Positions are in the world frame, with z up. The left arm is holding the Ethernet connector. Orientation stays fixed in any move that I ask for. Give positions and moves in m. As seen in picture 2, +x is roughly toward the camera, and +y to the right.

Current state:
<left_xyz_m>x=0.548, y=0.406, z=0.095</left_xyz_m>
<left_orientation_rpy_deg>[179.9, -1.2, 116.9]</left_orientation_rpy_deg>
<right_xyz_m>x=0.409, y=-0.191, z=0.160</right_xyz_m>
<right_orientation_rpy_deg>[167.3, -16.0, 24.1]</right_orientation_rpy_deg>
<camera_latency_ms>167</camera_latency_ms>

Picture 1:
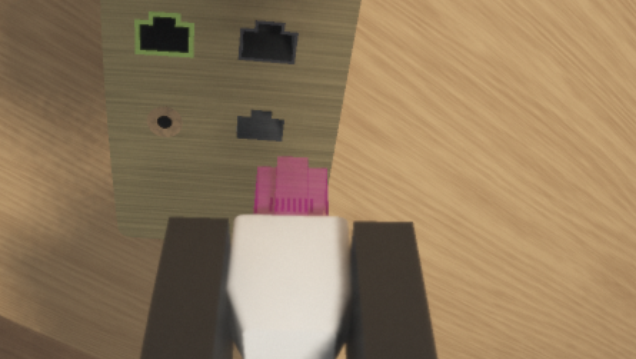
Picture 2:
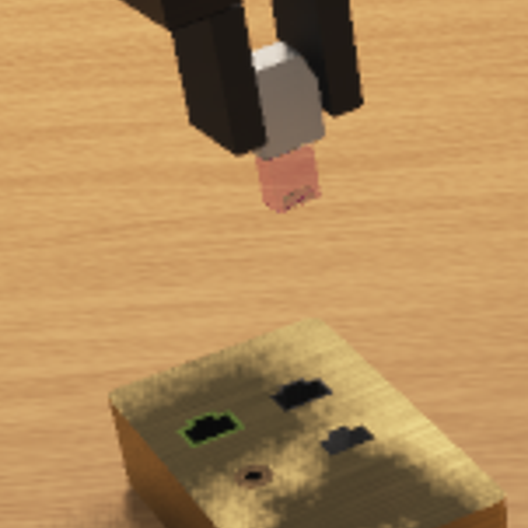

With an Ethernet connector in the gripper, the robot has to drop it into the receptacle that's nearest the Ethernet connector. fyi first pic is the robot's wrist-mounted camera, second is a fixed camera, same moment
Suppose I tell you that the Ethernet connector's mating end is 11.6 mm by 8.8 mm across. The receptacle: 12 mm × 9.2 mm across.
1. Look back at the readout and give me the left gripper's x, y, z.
x=0.548, y=0.406, z=0.095

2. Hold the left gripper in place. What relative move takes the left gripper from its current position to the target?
x=0.000, y=0.000, z=0.000
